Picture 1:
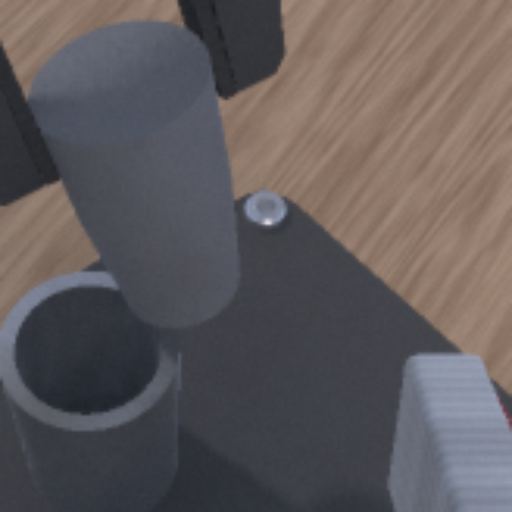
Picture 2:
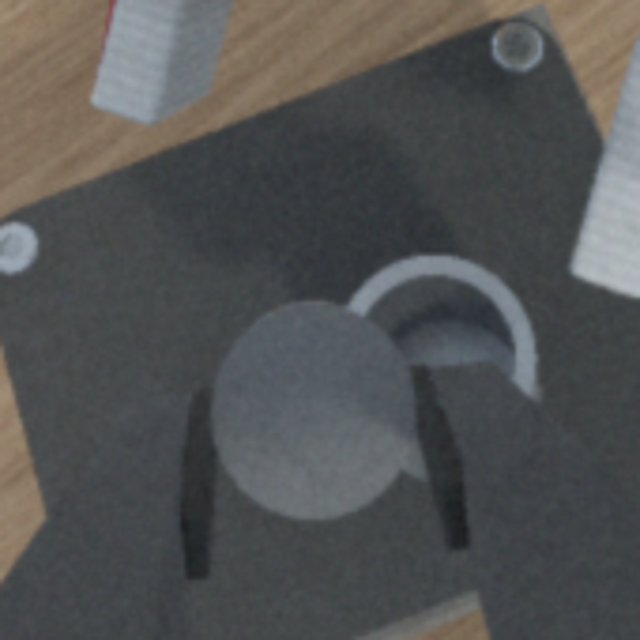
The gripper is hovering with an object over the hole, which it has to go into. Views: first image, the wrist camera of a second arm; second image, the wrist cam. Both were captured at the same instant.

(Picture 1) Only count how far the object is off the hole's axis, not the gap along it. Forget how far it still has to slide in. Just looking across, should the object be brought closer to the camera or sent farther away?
closer
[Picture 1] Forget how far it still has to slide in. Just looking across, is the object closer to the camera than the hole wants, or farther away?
farther away
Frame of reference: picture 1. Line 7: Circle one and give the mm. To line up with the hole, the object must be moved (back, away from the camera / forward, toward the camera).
Forward, toward the camera, 6 mm
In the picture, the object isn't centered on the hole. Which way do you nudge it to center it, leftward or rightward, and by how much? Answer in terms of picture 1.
Leftward, 12 mm
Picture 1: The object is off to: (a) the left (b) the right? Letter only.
b
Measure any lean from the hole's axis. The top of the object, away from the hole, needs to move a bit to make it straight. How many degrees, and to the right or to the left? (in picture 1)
12° to the right
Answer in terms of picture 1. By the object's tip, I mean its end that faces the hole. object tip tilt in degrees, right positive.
12
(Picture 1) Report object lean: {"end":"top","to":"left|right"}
{"end":"top","to":"left"}
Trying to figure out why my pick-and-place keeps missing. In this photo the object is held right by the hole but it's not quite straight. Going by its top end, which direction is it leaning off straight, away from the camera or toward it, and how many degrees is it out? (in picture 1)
Away from the camera, 10°
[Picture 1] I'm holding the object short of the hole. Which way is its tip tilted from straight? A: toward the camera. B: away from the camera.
A
